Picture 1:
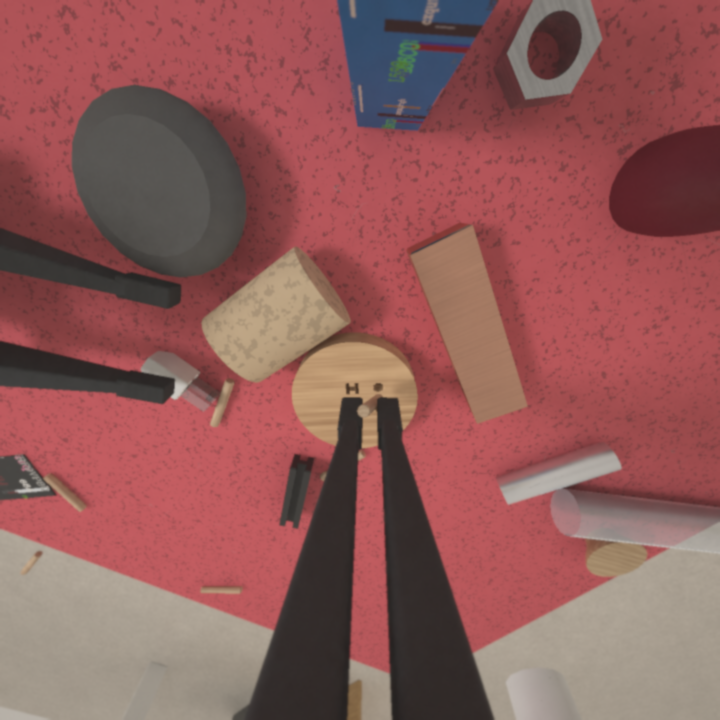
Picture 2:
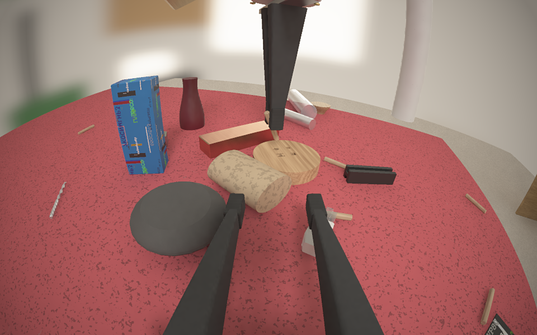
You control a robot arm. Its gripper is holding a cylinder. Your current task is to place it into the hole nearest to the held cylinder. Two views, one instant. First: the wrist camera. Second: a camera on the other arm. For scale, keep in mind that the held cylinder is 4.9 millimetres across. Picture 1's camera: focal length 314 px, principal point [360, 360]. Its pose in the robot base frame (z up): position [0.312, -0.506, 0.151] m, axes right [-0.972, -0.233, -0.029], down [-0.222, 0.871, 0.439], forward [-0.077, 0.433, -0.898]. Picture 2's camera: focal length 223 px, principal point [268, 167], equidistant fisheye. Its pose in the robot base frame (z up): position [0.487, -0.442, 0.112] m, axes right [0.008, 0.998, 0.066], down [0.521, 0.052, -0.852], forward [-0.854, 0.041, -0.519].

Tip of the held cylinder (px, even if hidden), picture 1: [378, 398]
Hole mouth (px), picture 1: [378, 387]
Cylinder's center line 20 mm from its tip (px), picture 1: [370, 405]
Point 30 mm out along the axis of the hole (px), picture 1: [380, 424]
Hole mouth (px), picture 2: [275, 148]
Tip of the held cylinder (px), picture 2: [276, 139]
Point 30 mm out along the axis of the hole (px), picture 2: [278, 120]
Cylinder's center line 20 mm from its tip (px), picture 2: [271, 124]
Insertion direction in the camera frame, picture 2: [-0.07, 0.85, 0.52]
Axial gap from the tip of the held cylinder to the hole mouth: 10.3 mm
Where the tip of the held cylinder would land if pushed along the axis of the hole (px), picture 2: [275, 148]
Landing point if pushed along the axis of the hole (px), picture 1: [378, 387]
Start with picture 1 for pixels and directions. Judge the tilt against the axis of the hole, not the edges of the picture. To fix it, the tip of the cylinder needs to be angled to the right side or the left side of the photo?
It needs to be angled to the left side.
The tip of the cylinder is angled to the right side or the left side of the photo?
It is angled to the right side.
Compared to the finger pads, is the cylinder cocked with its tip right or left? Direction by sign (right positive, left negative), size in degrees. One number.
11
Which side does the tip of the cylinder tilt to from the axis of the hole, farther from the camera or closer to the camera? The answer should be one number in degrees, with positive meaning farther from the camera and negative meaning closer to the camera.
25
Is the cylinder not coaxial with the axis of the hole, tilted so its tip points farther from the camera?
Yes
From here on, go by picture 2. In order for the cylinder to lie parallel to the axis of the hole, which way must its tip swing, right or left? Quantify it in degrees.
19° left
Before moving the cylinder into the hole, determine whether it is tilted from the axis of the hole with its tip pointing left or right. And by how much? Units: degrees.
19° right
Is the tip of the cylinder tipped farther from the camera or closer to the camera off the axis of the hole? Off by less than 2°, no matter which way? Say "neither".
Farther
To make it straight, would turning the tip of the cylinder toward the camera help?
Yes
